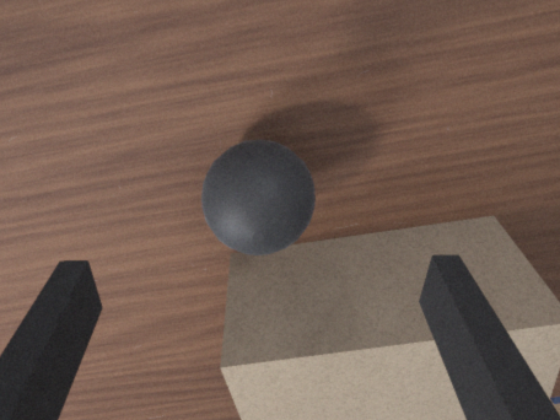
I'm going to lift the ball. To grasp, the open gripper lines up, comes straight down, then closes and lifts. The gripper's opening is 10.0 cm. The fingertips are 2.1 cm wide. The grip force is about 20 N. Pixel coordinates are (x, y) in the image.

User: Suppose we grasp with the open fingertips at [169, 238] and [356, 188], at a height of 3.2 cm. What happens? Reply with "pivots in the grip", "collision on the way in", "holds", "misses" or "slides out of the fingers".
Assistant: holds
